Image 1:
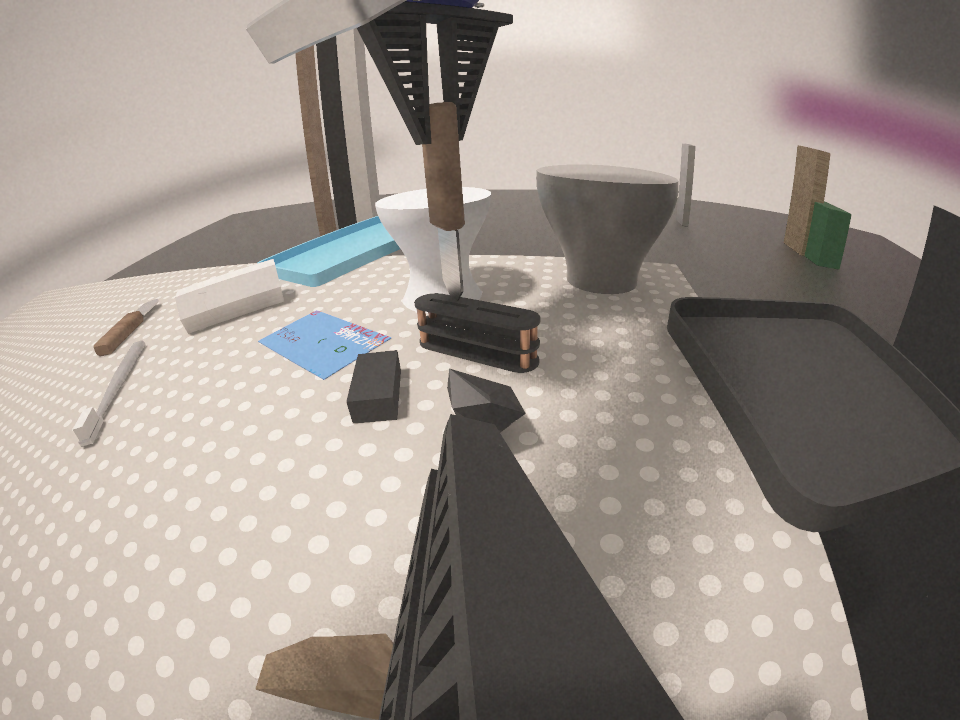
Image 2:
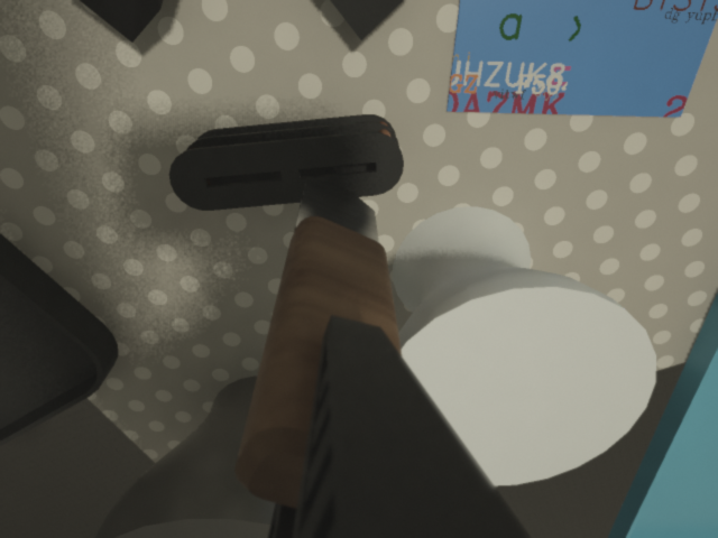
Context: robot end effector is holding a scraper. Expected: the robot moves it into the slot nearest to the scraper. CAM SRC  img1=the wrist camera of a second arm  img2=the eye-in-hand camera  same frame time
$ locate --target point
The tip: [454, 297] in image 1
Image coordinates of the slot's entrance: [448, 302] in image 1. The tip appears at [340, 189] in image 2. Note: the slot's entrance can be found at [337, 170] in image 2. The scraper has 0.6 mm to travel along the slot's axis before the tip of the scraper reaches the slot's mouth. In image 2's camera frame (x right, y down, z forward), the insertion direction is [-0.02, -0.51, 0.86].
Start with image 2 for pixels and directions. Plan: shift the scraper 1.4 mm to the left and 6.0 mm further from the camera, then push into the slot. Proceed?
Not yet. That move goes the wrong way. Twist the scraper 31° anticlockwise, as seen from its rear end. Move the scraper 1.4 mm to the left and 6.0 mm nearer to the camera. Then guide it straight in.

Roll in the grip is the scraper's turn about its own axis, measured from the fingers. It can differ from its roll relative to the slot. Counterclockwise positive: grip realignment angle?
+9°

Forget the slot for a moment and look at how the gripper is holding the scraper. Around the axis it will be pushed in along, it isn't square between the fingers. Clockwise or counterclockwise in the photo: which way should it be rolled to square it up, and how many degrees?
counterclockwise, 9 degrees
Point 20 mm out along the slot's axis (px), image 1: [445, 269]
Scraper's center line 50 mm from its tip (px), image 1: [446, 212]
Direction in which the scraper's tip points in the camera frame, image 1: [0.06, 0.84, 0.54]
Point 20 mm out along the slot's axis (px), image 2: [335, 193]
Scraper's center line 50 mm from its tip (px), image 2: [337, 262]
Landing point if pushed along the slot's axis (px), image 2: [340, 188]
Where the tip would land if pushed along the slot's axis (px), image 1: [454, 298]

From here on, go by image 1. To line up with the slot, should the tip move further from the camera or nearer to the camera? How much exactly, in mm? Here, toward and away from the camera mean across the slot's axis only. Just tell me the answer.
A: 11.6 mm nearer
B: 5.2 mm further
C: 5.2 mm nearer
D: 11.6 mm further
C

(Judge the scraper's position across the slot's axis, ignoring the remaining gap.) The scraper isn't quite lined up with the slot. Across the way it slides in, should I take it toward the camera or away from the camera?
toward
